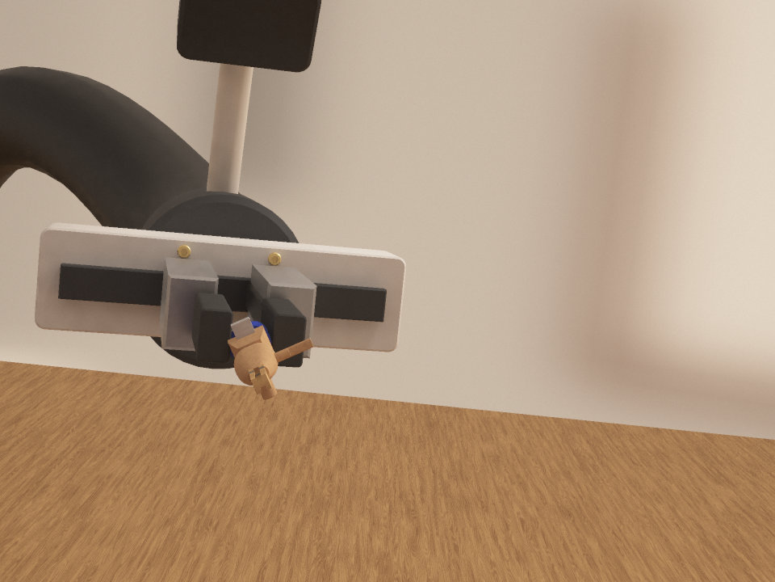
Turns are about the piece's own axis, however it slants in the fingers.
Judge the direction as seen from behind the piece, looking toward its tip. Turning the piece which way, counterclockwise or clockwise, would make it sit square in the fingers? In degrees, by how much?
counterclockwise, 28 degrees
